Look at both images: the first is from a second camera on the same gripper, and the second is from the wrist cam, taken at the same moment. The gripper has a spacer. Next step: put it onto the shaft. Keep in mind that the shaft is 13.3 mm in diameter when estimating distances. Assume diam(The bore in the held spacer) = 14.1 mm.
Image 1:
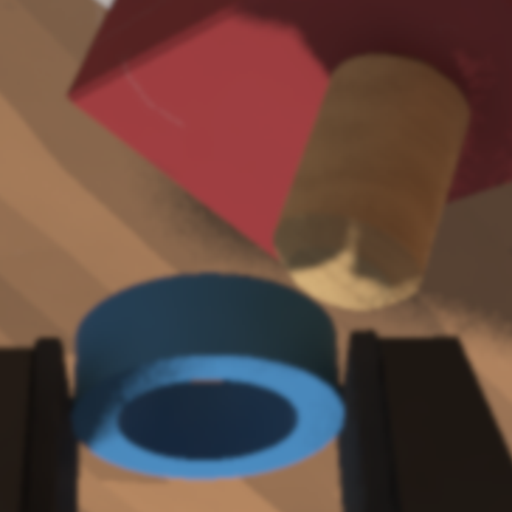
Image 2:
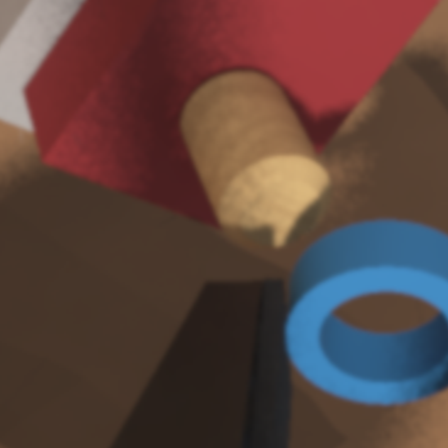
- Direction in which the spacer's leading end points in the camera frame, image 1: [-0.03, -0.80, 0.60]
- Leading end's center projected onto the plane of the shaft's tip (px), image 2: (351, 226)
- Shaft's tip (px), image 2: (281, 213)
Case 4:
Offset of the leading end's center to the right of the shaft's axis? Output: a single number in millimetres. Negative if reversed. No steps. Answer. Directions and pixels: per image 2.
6.4
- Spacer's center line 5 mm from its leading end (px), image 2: (385, 323)
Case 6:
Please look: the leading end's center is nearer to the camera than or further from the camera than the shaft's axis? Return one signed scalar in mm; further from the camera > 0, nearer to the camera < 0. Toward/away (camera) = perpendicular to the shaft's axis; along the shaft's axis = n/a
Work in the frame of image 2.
6.7
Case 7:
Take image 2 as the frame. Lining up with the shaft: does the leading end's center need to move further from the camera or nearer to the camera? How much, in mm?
6.7 mm nearer
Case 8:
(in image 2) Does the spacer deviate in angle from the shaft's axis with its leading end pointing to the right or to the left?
Right
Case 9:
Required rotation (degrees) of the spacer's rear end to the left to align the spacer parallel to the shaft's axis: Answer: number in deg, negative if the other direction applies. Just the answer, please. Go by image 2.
-19
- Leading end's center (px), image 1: (206, 339)
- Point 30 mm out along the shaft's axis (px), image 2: (373, 406)
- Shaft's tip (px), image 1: (339, 279)
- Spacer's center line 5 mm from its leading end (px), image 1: (207, 396)
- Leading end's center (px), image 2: (385, 289)
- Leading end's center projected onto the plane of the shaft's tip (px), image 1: (249, 225)
